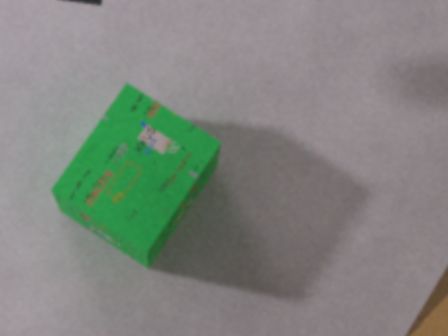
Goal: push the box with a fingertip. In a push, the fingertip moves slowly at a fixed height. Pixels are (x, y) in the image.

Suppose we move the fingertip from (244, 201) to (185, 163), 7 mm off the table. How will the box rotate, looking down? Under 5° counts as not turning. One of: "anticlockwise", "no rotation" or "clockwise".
anticlockwise
